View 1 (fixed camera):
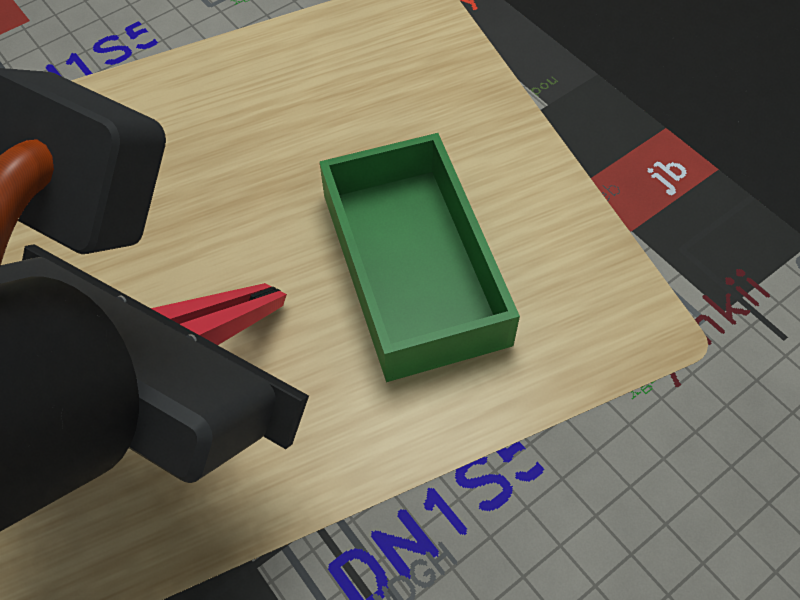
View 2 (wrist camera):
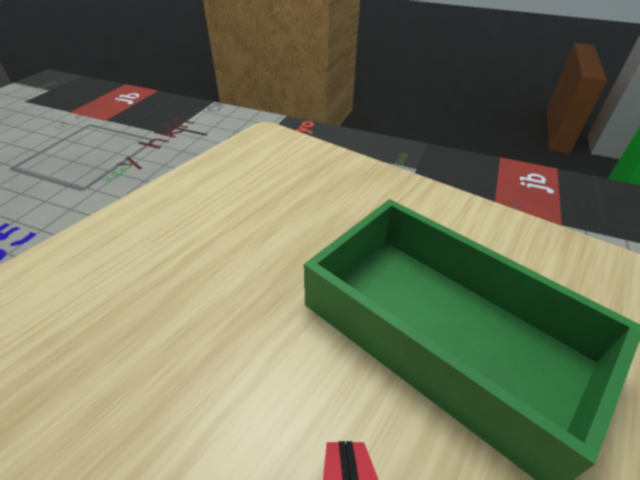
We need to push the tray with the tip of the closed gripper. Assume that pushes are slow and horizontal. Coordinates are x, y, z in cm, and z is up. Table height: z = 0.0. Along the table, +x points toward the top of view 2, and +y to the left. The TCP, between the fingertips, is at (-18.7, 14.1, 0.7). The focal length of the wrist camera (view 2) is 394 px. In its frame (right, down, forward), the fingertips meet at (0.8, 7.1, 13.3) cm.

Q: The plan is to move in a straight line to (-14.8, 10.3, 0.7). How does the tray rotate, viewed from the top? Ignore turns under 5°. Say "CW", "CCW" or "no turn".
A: no turn
